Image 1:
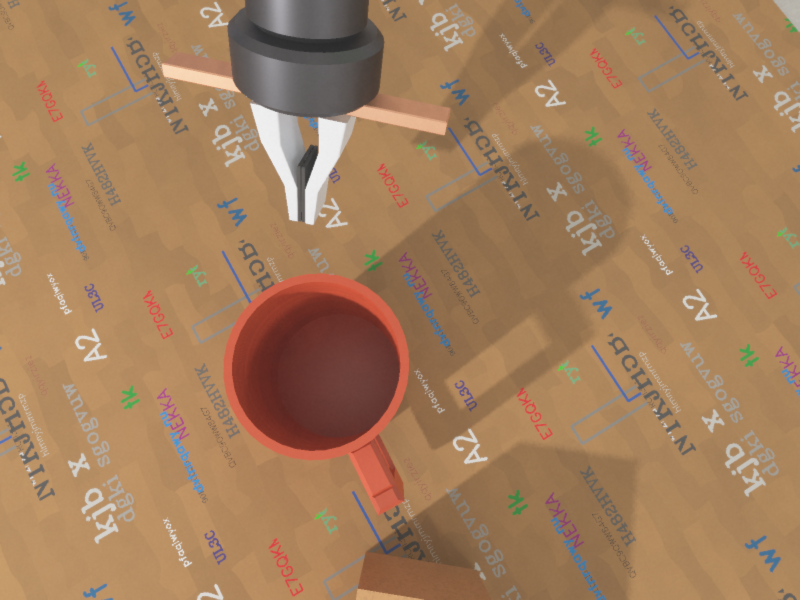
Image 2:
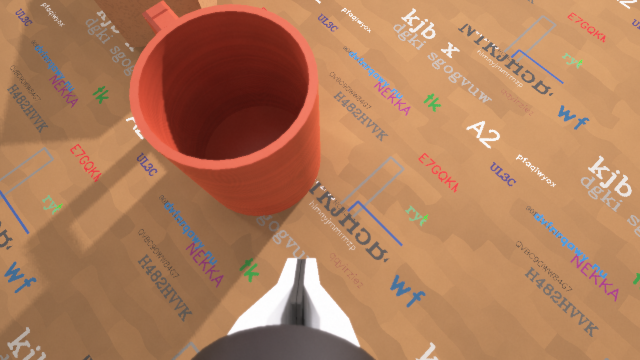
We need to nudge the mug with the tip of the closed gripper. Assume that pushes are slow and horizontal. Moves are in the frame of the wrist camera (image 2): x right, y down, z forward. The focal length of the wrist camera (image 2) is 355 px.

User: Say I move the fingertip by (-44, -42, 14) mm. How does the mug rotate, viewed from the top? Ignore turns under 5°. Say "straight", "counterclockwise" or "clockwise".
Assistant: clockwise
